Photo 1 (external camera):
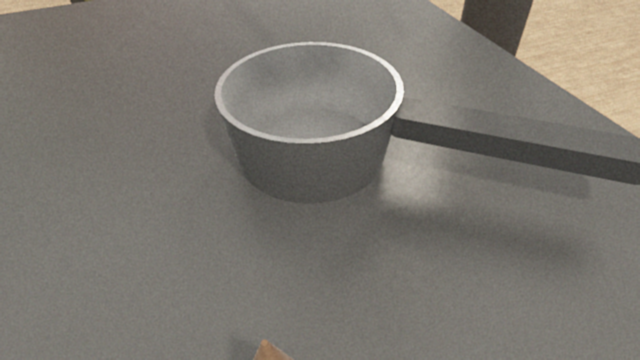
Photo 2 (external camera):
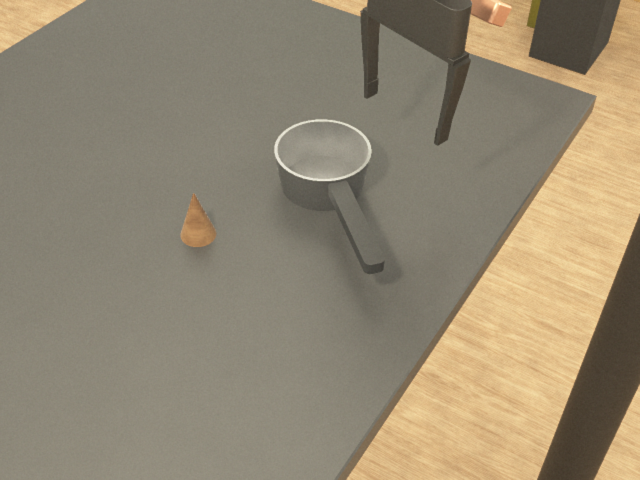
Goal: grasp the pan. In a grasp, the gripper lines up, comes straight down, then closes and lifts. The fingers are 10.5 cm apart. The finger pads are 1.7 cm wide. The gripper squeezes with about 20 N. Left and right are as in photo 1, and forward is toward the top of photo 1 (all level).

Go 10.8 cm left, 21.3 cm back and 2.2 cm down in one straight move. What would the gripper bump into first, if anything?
Nothing
